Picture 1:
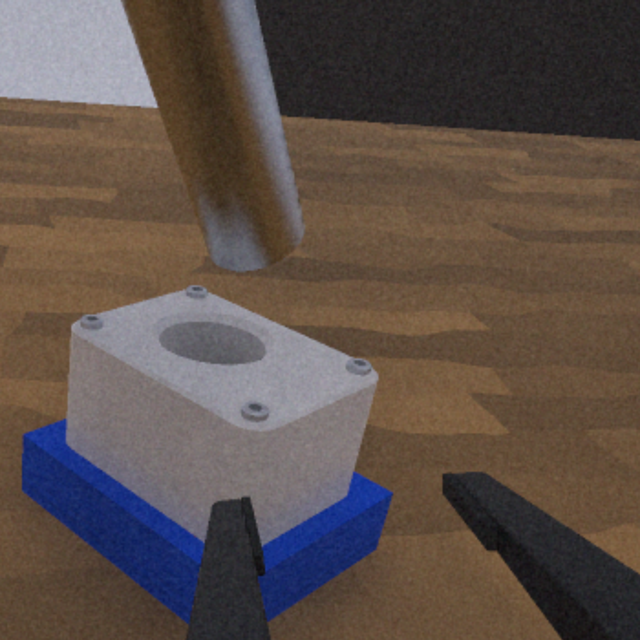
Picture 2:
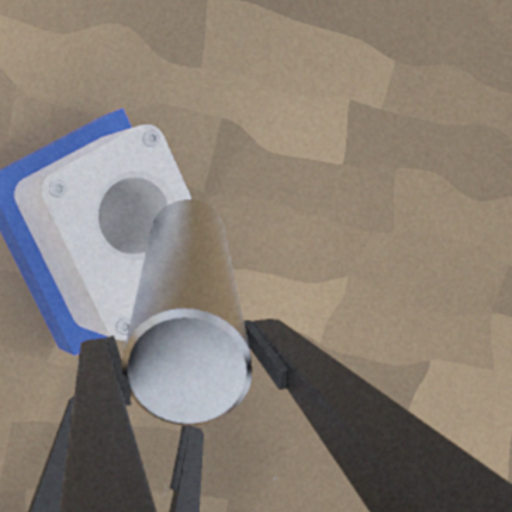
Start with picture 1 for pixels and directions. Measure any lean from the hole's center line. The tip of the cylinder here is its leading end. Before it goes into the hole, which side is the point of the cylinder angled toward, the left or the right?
It's angled toward the right.

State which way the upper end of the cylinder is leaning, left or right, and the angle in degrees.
Left, 20 degrees

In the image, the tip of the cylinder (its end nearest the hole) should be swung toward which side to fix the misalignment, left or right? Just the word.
left

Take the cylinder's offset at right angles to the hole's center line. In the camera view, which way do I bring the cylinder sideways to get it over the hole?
To the left

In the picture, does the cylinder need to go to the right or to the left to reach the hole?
It needs to go to the left.

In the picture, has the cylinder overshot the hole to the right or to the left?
It has overshot to the right.

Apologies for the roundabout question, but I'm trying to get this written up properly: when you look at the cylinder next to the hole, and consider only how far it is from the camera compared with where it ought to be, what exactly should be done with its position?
Move it farther from the camera

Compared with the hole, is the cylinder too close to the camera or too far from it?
Too close

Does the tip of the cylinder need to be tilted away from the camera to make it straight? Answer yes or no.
no

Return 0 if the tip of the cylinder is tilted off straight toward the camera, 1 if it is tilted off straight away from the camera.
1

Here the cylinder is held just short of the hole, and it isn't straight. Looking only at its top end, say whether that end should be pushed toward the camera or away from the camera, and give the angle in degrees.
Away from the camera, 24°
